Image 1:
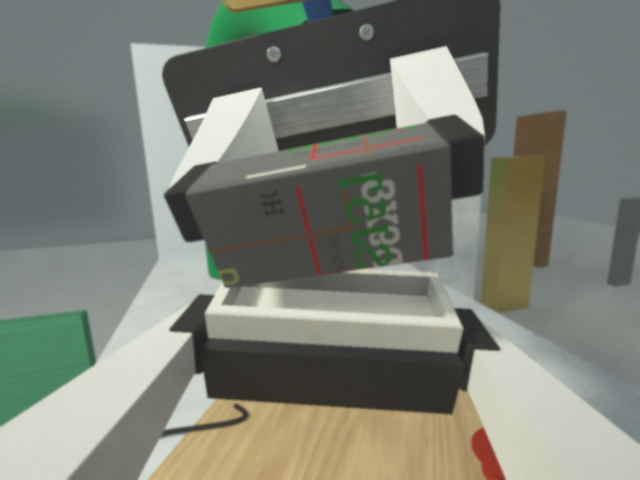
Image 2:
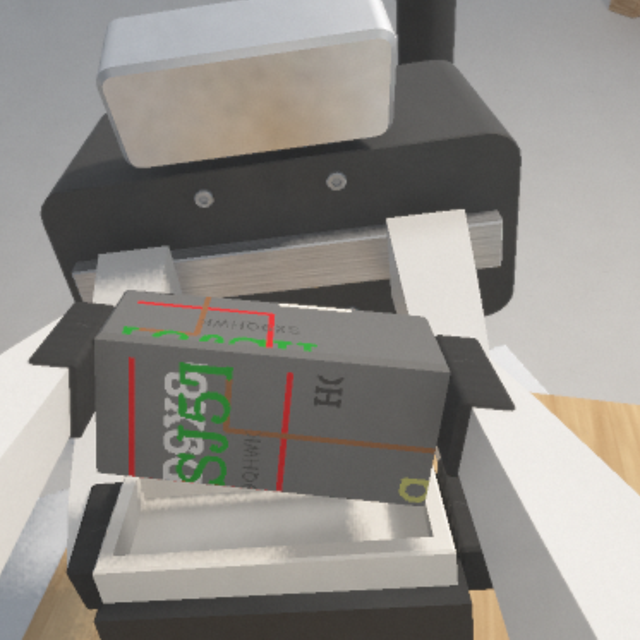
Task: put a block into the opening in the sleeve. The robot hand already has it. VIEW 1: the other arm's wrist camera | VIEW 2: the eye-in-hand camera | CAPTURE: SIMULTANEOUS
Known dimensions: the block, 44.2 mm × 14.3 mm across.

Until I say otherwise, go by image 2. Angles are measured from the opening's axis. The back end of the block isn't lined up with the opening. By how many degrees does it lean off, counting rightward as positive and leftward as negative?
+14°

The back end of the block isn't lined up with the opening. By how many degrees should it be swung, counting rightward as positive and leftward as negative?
-14°

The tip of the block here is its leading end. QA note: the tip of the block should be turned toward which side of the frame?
Right

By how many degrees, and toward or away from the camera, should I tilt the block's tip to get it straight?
3 degrees, away from the camera.

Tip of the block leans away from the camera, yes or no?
No
